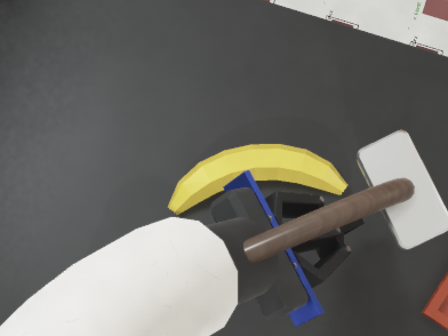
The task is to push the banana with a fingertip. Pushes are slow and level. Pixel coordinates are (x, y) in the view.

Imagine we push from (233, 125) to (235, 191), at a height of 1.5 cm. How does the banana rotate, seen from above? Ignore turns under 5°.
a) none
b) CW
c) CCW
c
